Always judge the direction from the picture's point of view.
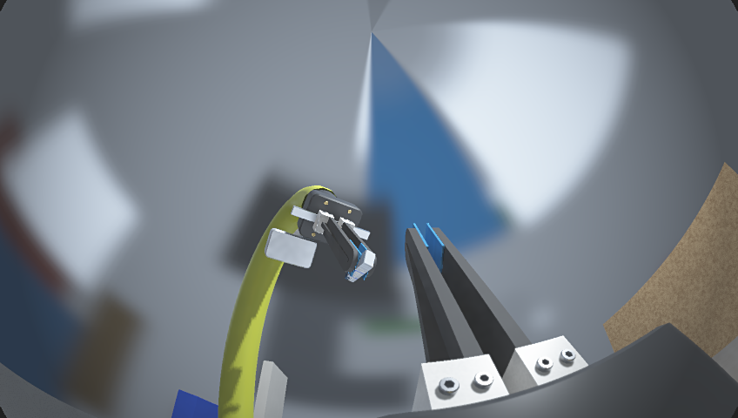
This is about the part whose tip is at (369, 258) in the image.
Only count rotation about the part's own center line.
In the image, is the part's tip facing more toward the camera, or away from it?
toward
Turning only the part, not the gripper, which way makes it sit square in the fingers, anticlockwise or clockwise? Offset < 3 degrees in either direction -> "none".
anticlockwise
